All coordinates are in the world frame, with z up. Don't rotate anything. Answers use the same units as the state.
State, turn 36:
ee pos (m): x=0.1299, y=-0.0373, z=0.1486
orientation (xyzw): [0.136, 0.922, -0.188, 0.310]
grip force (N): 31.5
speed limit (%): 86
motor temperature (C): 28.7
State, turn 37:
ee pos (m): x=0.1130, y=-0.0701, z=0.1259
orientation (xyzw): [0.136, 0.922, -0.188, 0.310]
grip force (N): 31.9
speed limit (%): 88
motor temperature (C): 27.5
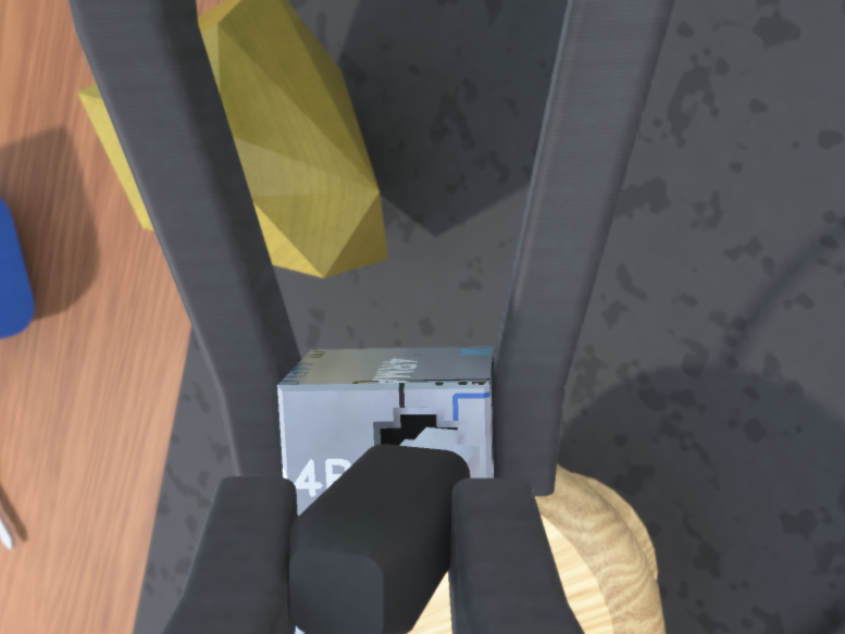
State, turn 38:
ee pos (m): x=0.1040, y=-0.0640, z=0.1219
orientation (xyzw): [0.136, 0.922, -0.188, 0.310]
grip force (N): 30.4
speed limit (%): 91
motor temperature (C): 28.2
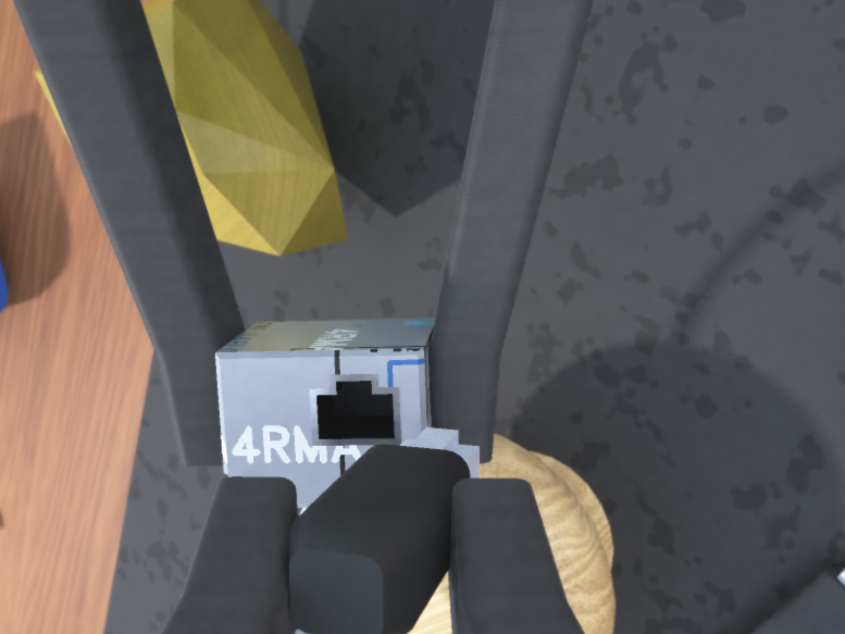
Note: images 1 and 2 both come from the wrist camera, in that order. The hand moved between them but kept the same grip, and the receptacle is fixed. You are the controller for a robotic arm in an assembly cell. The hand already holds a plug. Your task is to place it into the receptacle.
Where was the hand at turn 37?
x=0.1130, y=-0.0701, z=0.1259
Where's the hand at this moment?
x=0.1040, y=-0.0640, z=0.1219
